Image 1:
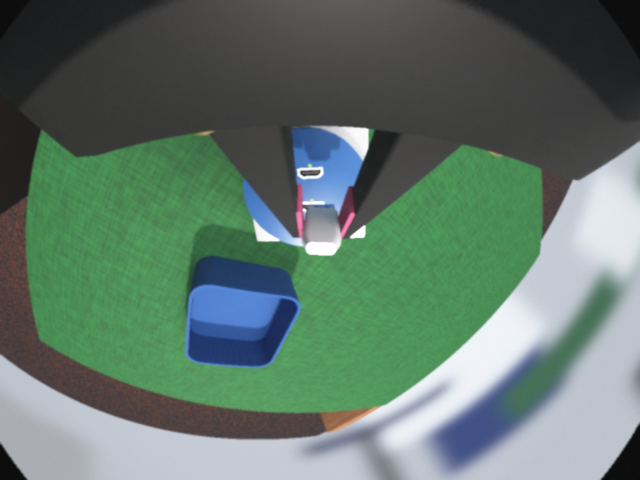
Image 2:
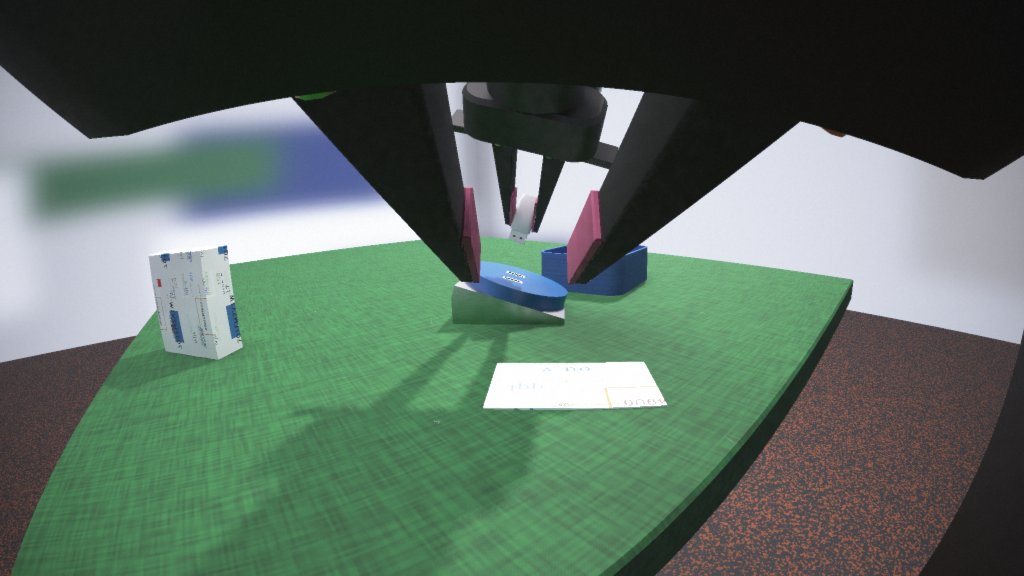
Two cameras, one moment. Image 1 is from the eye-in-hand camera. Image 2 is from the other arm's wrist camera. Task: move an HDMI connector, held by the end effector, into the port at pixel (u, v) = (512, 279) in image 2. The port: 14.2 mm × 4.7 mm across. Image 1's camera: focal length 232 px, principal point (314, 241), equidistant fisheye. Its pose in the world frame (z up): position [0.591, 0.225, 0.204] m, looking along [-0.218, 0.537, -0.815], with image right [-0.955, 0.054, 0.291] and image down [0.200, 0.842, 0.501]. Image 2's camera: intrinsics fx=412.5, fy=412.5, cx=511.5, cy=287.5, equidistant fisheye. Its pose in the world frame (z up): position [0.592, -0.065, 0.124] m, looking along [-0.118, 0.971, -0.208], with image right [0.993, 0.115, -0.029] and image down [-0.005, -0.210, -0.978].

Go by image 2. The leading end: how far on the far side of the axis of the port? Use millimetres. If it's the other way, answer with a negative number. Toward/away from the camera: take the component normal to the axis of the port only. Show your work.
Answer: Image 2: leading end at (516, 241), port at (512, 279)
Image 1: leading end at (321, 207), port at (310, 173)
Let g be the gap along the axis, d the offset away from image 2's camera, and s the offset to the right in image 2
s ≈ -5.6 mm
In image 2 it looks 31.4 mm out along the axis: 0.98 g + 0.21 d = 31.4
In image 1 it looks 18.5 mm out along the axis: 0.27 g + 0.94 d + 0.2 s = 18.5
Solving: g = 29.4 mm, d = 12.4 mm
Answer: 12.4
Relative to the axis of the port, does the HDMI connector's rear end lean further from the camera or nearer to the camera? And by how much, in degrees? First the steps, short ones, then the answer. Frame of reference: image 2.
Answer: If it were straight, the HDMI connector would be seen about 83° from end-on
It's seen about 84° from end-on
Its rear end leans 84 - 83 = 1° further from the camera, so its leading end points nearer to the camera
Answer: Further, 1°
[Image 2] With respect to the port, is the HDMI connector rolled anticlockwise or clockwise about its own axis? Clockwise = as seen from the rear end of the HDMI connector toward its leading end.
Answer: Clockwise
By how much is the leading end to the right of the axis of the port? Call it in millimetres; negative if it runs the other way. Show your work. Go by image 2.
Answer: Leading end at (516, 241), port at (512, 279)
Gap along the axis ≈ 29.5 mm
Pushed straight in, it lands at (507, 274)
Its miss has a component of 6.7 px to the left
Scale that way ≈ 1.19 px/mm
Offset = 6.7 / 1.19 = 5.6 mm
Answer: -5.6
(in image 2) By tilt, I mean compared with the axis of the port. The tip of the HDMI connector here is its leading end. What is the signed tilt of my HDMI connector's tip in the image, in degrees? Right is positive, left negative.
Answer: -2°
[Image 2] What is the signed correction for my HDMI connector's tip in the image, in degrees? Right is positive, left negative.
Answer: 2°
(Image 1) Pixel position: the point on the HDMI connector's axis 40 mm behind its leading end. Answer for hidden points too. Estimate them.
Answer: (320, 248)
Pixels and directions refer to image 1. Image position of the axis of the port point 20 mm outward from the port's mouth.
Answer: (309, 182)
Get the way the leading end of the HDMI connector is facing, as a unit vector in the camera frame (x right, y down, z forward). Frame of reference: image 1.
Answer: [0.04, -0.55, 0.83]
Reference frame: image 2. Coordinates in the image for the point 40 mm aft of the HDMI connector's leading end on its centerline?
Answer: (531, 196)
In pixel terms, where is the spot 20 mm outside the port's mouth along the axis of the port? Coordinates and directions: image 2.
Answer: (519, 256)
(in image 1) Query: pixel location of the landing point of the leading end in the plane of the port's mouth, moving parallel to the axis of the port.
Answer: (320, 189)
